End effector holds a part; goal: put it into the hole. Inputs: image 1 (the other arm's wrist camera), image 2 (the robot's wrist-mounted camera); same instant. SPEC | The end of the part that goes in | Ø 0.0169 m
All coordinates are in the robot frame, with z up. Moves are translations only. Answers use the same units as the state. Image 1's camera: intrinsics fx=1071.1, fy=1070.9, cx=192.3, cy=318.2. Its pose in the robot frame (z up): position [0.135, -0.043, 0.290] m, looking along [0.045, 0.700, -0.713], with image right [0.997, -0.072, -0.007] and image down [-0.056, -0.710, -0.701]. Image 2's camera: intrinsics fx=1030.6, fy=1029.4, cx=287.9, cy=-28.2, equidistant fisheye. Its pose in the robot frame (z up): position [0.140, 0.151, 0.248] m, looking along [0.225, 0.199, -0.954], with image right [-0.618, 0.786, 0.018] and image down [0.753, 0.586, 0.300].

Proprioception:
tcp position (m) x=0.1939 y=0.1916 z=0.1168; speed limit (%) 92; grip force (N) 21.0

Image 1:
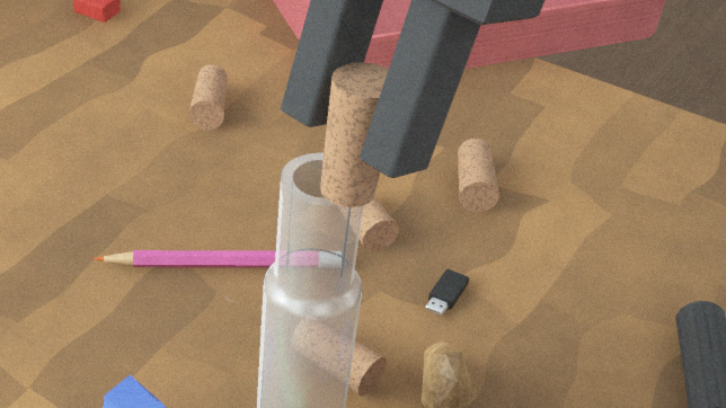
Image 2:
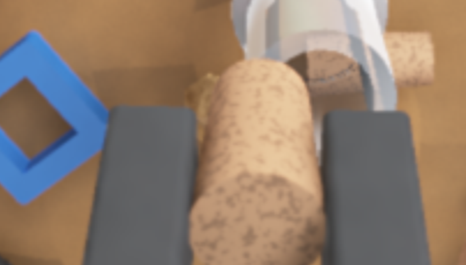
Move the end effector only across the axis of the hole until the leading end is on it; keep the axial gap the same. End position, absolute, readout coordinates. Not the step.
x=0.1884 y=0.1996 z=0.1168

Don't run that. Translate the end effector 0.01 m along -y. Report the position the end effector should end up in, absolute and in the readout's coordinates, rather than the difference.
x=0.1939 y=0.1816 z=0.1168
